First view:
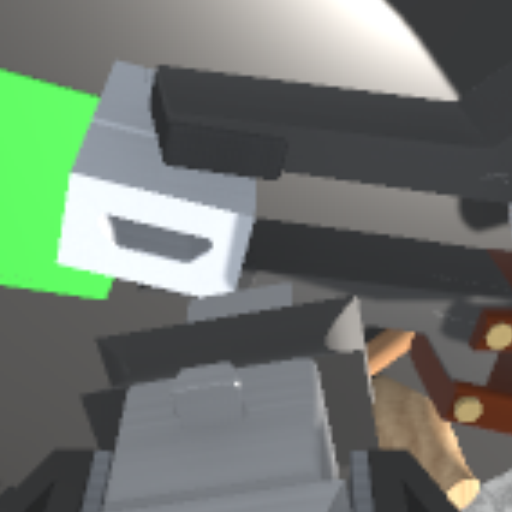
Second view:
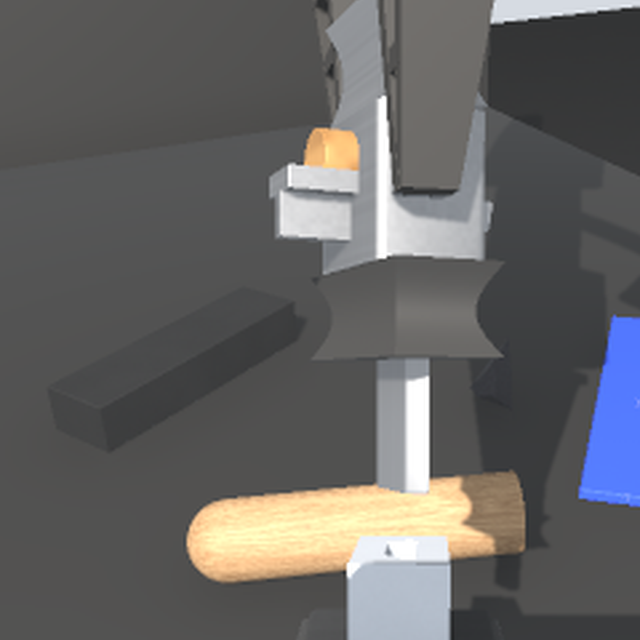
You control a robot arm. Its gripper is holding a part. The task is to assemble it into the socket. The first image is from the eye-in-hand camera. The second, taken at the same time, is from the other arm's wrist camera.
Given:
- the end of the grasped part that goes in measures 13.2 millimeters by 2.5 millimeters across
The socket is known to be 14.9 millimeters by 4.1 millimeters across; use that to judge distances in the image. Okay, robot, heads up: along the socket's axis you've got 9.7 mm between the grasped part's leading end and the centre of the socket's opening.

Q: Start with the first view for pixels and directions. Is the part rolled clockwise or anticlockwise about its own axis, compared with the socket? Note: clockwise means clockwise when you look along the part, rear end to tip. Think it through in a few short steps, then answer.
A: Across its tip, its midline runs from (195, 306) to (290, 290)
Matched to the socket, that would run from (194, 287) to (289, 309)
So it's rolled about 26° anticlockwise
Final answer: anticlockwise
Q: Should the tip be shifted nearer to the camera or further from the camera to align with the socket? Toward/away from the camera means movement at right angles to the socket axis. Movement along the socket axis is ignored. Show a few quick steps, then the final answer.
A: The first view: tip at (242, 298), socket at (154, 240)
The second view: tip at (398, 489), socket at (401, 548)
Let g be the gap along the axis, d the offset away from the first view's camera, and s the offset to the right in the first view
s ≈ 12.2 mm
In the first view it looks 4.4 mm out along the axis: 0.45 g + 0.89 d - 0.08 s = 4.4
In the second view it looks 7.6 mm out along the axis: 0.99 g - 0.01 d - 0.17 s = 7.6
Solving: g = 9.8 mm, d = 1.1 mm
Final answer: nearer
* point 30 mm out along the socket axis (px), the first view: (127, 362)
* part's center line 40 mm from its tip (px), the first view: (229, 499)
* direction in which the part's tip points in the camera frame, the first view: [0.00, -0.61, 0.80]
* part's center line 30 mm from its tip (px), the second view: (400, 256)
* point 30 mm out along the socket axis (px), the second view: (402, 337)
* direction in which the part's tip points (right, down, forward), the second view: [-0.01, 1.00, 0.02]
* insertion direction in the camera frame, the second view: [-0.01, 1.00, 0.02]
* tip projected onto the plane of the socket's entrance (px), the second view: (398, 564)
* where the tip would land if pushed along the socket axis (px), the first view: (244, 263)
